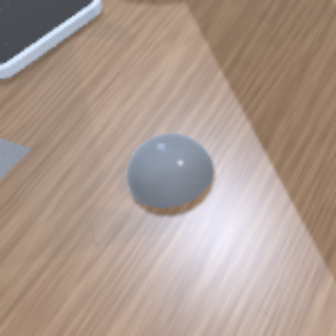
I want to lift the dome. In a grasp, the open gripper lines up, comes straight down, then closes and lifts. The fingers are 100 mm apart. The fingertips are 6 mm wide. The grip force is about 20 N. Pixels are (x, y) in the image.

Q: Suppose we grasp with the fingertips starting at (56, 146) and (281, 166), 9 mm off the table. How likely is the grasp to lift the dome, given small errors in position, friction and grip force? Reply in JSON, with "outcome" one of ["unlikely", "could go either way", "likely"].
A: {"outcome": "could go either way"}
